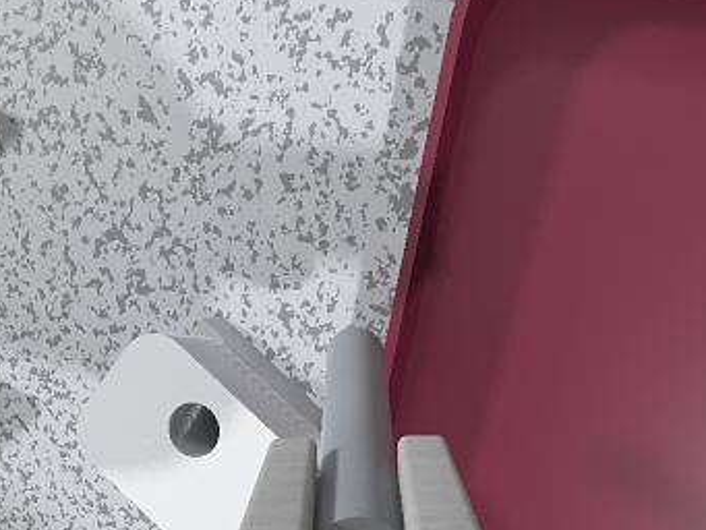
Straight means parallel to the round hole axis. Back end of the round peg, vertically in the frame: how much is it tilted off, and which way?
24°, down
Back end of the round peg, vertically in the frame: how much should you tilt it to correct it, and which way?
24°, up
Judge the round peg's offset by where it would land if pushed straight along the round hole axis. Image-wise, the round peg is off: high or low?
High
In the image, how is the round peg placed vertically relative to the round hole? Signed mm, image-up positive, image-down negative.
+9.6 mm
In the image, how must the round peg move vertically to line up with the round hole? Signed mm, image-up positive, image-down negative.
-9.6 mm
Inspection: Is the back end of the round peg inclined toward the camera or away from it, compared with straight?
The back end is inclined 8° toward the camera.
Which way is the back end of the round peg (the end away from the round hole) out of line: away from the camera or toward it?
Toward it
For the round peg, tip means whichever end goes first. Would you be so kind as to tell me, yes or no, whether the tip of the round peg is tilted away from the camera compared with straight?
Yes
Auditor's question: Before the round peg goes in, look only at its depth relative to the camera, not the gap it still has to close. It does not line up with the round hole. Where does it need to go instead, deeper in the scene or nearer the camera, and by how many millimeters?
Deeper in the scene, 38.6 mm
